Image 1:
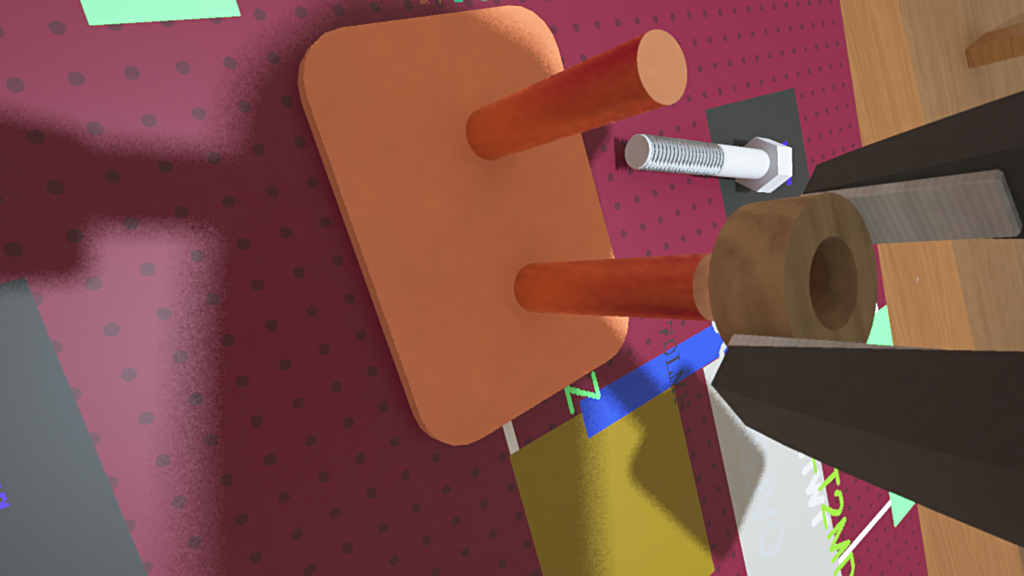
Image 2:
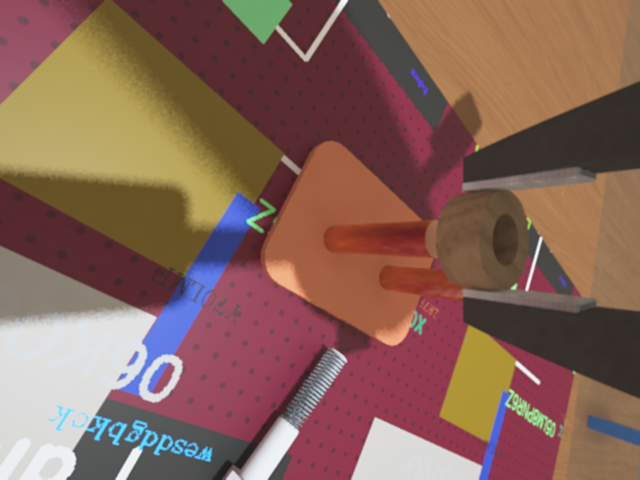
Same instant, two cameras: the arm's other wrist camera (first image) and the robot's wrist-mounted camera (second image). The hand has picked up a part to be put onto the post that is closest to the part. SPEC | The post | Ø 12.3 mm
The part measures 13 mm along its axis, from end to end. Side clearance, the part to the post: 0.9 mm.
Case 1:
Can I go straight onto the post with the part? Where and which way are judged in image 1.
Yes. It's lined up and straight, so push it straight on.
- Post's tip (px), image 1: (714, 287)
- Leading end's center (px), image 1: (758, 284)
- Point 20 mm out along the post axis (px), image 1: (826, 286)
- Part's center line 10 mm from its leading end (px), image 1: (817, 283)
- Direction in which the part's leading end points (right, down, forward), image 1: [-0.57, 0.01, 0.82]
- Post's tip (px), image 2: (437, 239)
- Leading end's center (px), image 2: (463, 239)
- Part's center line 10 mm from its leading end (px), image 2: (496, 239)
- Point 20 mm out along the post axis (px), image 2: (500, 238)
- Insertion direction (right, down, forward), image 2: [-0.58, 0.00, 0.81]
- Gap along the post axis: 8.7 mm
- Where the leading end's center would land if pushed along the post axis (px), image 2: (438, 239)
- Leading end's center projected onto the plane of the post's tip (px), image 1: (714, 284)
